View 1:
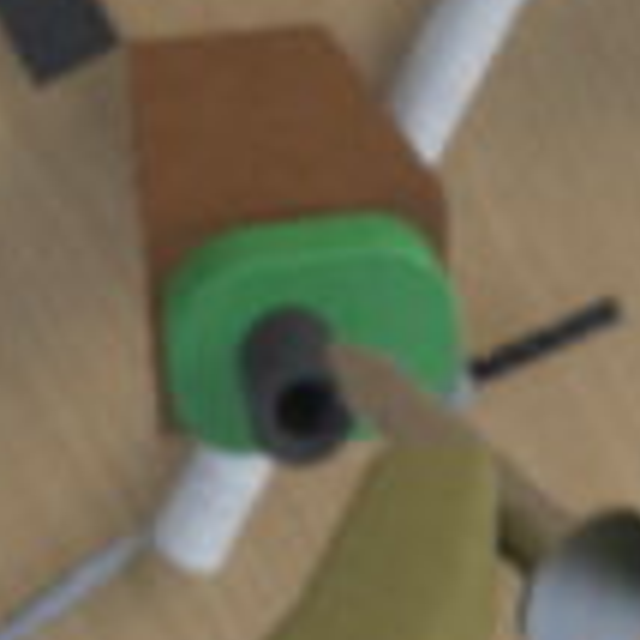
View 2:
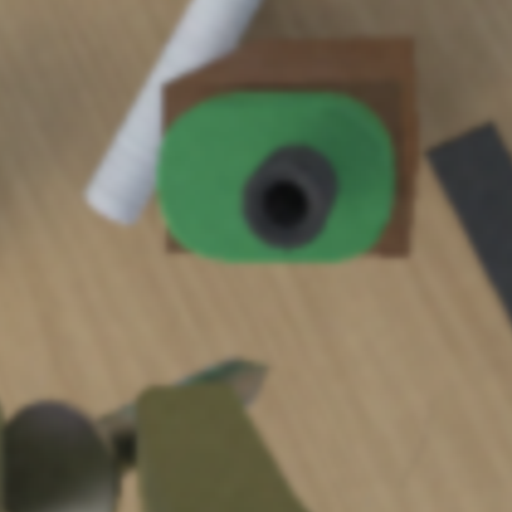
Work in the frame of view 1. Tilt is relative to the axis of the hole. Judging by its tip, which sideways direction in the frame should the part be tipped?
Right
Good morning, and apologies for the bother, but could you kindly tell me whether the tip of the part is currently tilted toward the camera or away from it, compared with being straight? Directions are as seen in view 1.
Toward
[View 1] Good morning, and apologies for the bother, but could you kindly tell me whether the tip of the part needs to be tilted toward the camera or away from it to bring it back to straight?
Away
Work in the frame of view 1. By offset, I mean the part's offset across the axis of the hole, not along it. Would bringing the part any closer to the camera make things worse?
Yes
